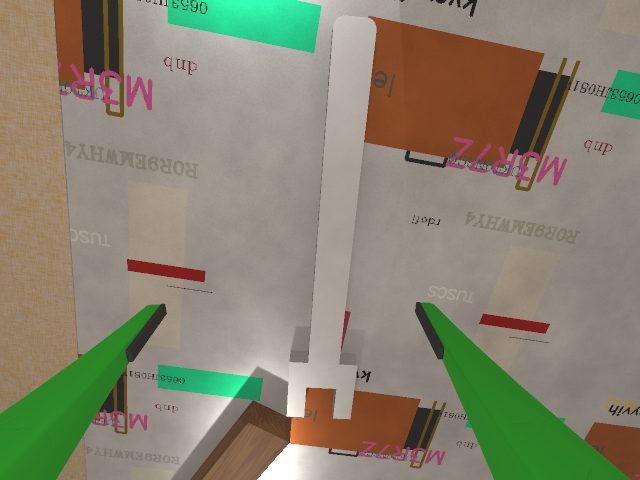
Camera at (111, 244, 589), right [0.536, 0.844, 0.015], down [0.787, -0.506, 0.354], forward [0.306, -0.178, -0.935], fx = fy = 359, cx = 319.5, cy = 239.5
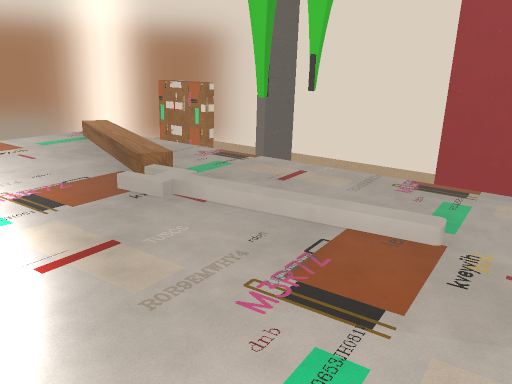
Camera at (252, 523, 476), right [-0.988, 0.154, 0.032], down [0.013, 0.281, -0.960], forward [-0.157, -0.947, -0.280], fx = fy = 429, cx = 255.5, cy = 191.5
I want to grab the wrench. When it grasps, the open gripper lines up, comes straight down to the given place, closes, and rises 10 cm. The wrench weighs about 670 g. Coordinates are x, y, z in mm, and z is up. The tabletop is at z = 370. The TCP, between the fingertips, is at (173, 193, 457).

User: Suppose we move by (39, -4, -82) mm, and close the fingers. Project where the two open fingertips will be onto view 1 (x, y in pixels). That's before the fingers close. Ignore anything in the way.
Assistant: (248, 287) and (404, 286)

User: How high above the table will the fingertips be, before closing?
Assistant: 5 mm

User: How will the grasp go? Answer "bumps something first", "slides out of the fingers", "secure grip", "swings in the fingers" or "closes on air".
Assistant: secure grip
